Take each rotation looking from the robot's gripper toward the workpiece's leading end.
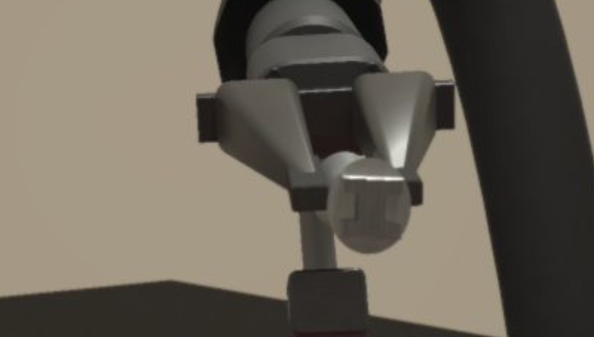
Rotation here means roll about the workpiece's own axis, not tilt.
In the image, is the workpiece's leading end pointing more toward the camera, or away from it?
toward
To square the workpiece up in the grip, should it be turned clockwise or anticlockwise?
clockwise
